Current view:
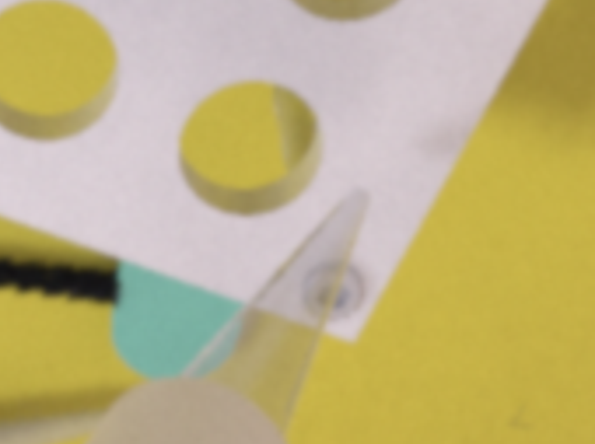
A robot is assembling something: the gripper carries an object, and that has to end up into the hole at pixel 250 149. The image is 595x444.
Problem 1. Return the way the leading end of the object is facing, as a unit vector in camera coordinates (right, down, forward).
[0.35, -0.55, 0.76]

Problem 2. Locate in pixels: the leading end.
(358, 198)

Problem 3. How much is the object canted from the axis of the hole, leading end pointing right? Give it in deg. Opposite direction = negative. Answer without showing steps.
19

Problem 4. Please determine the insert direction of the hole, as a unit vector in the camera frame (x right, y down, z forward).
[0.00, -0.61, 0.79]

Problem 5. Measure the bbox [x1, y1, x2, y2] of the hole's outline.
[177, 80, 323, 216]

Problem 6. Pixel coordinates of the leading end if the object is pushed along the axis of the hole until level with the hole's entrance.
(346, 148)

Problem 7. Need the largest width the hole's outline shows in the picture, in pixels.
147 px

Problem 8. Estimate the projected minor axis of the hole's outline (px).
134 px

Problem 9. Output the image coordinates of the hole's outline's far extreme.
(265, 214)

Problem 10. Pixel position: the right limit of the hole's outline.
(322, 132)

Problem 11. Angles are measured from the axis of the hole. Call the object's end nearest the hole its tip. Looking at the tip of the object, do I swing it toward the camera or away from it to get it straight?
Toward

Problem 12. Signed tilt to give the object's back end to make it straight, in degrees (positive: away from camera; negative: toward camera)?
+7°
